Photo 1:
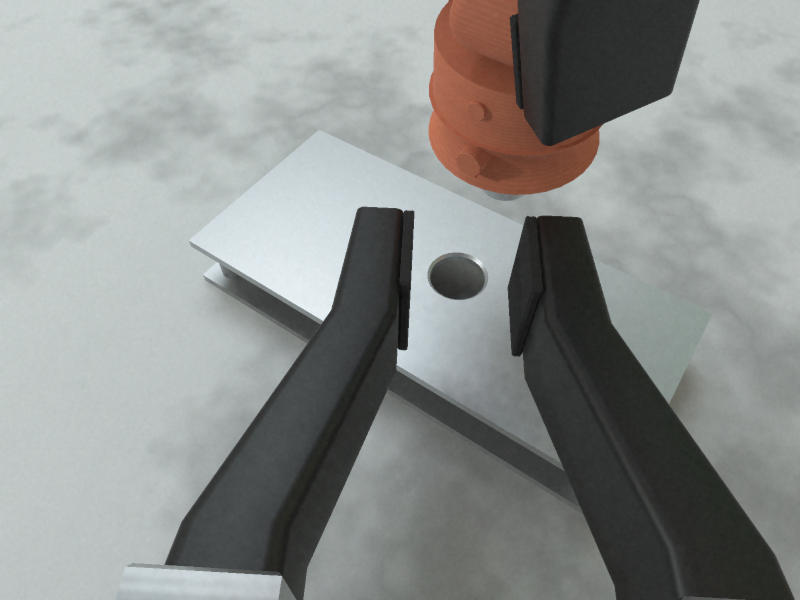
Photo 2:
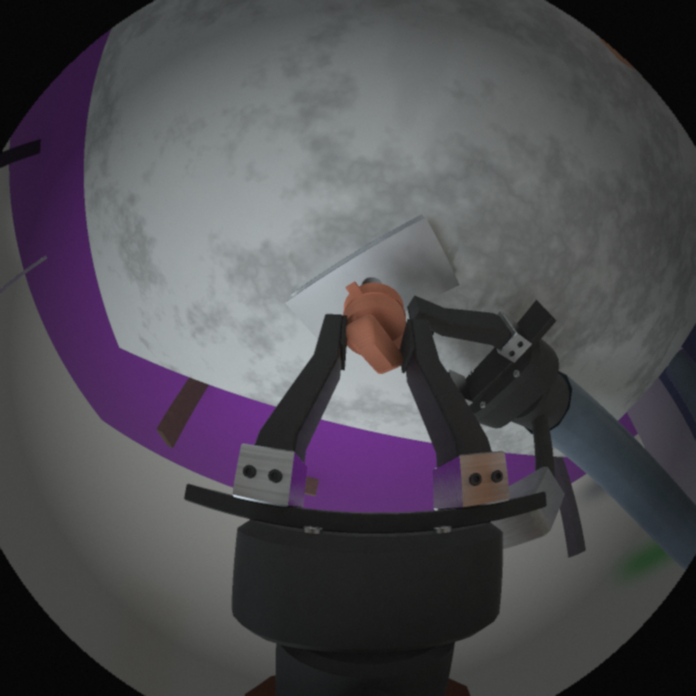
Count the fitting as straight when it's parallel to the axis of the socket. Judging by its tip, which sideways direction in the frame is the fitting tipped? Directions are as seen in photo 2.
Left
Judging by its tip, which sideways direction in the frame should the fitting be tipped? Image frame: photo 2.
Right
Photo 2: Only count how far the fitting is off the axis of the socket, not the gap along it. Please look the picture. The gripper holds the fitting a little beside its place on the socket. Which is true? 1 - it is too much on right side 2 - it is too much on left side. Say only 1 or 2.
1
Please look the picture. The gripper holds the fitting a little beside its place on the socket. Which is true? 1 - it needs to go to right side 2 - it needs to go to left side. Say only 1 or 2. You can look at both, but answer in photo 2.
2
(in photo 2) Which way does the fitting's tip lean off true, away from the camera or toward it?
Toward
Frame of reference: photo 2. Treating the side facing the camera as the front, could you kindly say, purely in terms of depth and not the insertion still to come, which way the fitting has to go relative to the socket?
Toward the back
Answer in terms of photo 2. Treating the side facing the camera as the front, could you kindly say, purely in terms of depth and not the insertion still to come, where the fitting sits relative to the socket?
In front of it
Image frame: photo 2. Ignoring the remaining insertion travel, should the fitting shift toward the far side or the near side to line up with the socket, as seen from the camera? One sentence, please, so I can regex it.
It should shift toward the far side.
